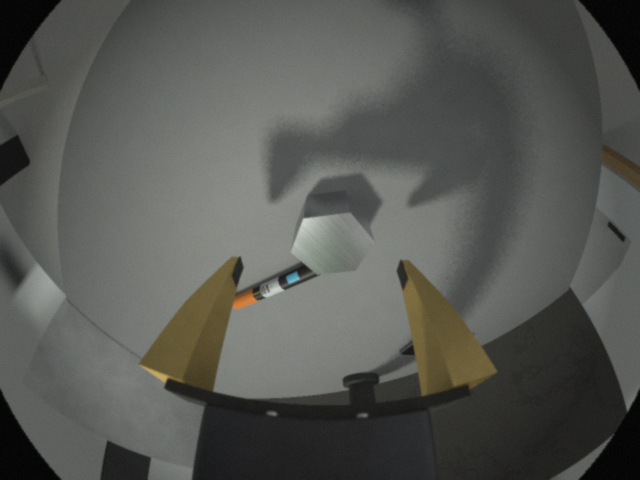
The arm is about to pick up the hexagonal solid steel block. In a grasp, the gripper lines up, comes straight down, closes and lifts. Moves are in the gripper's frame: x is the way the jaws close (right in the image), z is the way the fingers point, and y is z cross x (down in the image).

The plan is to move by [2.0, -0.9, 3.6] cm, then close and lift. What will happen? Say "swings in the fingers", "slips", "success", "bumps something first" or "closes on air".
success

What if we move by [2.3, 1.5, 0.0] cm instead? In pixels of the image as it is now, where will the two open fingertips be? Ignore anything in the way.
[276, 278] and [420, 279]

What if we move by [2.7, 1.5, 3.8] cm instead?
[288, 245] and [411, 247]

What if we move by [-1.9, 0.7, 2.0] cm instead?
[230, 250] and [366, 254]

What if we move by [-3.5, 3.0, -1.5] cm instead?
[206, 300] and [346, 308]

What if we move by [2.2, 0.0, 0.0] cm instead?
[272, 263] and [425, 264]

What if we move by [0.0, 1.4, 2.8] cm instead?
[254, 251] and [386, 254]

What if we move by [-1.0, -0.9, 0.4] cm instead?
[228, 248] and [386, 252]

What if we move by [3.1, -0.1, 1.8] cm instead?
[288, 246] and [428, 248]
